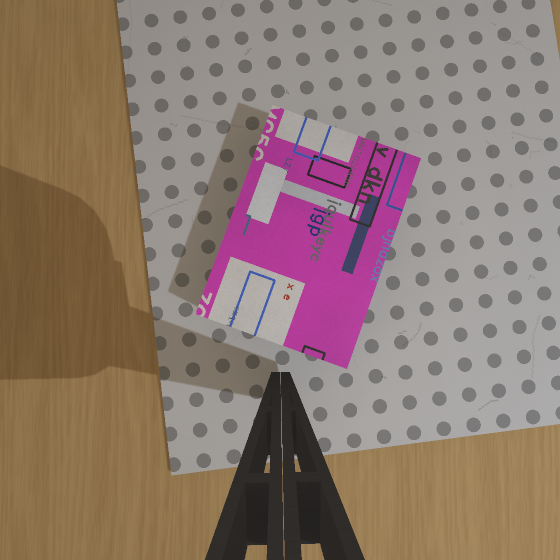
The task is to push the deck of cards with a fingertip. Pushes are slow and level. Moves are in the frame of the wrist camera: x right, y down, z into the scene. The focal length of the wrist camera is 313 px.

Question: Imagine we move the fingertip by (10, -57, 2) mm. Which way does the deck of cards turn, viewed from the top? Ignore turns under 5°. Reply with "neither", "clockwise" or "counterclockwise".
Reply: neither

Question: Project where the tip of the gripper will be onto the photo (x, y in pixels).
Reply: (304, 257)

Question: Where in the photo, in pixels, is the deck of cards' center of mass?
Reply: (307, 239)

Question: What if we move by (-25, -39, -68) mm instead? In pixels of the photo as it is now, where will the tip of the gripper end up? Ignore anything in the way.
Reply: (166, 320)

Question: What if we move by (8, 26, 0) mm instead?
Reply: (299, 448)

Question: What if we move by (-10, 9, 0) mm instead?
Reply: (258, 408)
